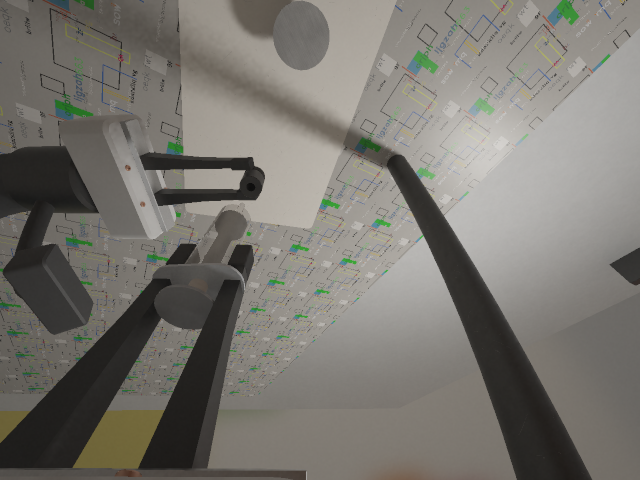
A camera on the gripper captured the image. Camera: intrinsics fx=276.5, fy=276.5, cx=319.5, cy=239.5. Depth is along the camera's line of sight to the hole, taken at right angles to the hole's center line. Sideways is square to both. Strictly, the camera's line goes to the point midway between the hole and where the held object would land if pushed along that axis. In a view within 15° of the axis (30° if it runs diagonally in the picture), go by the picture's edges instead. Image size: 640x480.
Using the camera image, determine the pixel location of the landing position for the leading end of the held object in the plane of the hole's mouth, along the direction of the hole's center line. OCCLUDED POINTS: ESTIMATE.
(249, 187)
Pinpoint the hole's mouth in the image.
(250, 187)
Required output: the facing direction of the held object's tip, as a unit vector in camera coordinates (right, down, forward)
[-0.01, -0.53, 0.85]
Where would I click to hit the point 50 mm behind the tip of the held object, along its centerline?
(222, 241)
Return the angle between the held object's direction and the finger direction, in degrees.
0°
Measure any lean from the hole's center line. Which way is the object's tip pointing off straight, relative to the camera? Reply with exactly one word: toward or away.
toward
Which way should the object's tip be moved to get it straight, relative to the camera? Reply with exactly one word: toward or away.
away
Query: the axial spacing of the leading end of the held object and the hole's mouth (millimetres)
36.9 mm
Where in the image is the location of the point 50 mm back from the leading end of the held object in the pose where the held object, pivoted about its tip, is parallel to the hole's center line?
(229, 240)
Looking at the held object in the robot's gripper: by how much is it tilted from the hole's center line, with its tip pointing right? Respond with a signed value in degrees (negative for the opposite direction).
4
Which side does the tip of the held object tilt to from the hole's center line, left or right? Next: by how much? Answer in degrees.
right, 4°
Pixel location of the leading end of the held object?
(242, 204)
